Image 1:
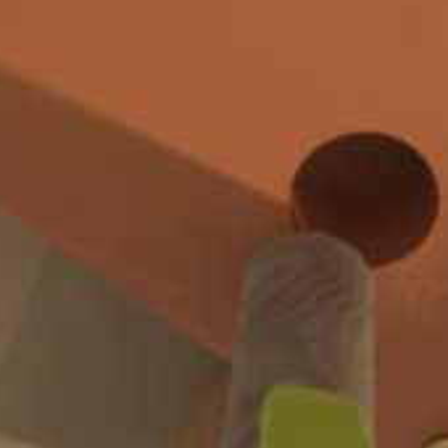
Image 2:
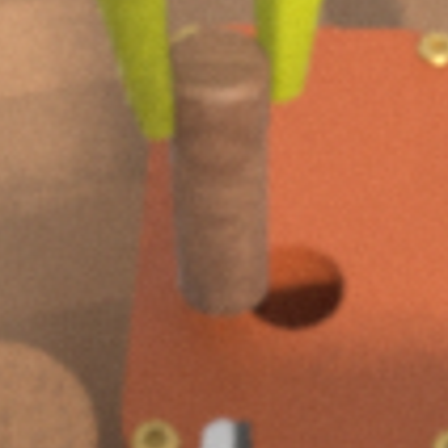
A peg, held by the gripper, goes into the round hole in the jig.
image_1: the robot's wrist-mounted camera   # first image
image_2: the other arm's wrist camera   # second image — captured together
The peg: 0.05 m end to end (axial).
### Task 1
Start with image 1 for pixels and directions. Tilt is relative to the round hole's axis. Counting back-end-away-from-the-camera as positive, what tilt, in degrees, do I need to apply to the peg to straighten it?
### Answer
2 degrees
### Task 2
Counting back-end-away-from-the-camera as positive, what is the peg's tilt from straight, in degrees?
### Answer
-2 degrees
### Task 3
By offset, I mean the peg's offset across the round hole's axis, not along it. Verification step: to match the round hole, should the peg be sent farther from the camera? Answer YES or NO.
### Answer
NO
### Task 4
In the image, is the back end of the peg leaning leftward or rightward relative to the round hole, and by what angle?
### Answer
Leftward, 2°
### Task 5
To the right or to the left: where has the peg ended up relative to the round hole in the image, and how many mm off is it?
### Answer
To the left, 6.2 mm
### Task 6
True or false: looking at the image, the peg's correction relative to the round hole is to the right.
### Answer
True
